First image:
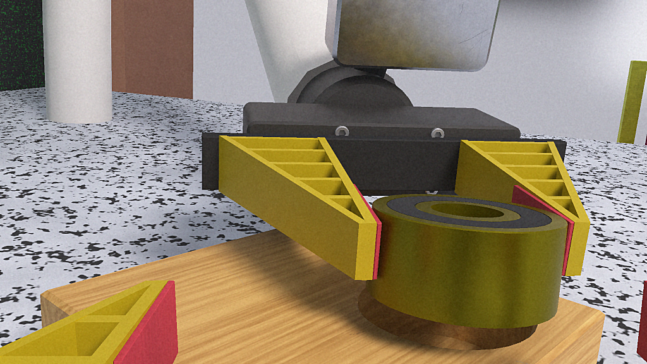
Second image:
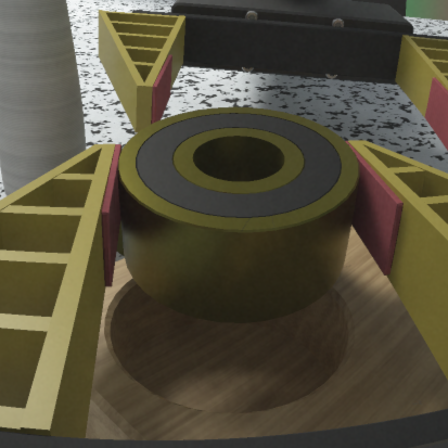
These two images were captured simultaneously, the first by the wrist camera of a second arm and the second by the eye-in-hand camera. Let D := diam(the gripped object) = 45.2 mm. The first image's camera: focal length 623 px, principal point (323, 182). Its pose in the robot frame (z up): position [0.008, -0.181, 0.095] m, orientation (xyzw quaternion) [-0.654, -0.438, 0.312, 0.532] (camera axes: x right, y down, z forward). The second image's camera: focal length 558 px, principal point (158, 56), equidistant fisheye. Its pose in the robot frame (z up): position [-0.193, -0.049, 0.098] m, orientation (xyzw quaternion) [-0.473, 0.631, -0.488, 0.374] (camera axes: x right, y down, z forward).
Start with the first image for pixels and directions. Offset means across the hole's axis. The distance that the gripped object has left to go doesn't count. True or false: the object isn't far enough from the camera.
True

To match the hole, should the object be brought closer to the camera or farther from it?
Farther

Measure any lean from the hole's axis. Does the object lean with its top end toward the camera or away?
away

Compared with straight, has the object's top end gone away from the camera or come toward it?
Away

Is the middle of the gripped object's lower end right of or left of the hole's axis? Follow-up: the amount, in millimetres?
3 mm right

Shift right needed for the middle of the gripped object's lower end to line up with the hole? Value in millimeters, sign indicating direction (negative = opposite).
-3

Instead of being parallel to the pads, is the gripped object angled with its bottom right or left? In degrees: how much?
2° left
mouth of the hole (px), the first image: (443, 304)
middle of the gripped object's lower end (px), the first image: (458, 293)
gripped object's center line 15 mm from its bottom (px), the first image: (464, 232)
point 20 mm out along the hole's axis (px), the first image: (451, 233)
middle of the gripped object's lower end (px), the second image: (235, 243)
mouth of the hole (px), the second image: (230, 319)
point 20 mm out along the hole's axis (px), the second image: (236, 234)
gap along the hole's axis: 9 mm
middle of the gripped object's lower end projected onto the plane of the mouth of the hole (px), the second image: (232, 279)
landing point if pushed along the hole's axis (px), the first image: (454, 328)
